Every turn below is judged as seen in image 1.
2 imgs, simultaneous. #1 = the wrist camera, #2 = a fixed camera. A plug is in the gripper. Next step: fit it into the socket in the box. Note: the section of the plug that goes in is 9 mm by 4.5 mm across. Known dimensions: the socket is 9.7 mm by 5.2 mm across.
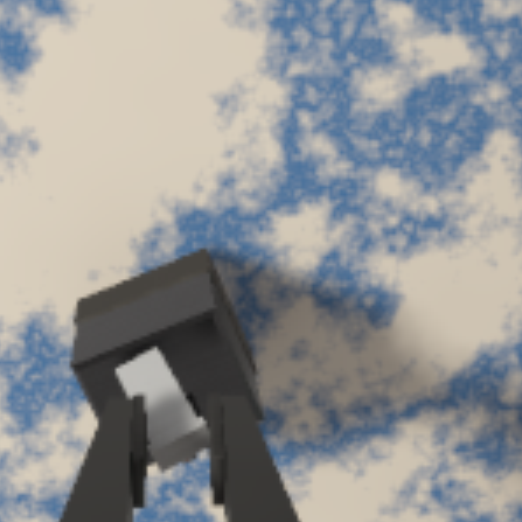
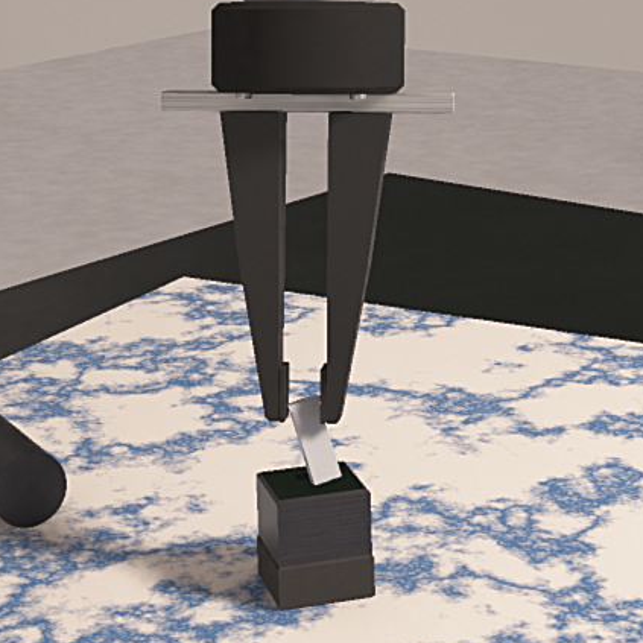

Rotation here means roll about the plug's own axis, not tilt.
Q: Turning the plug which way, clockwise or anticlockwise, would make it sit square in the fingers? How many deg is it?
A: 21° clockwise
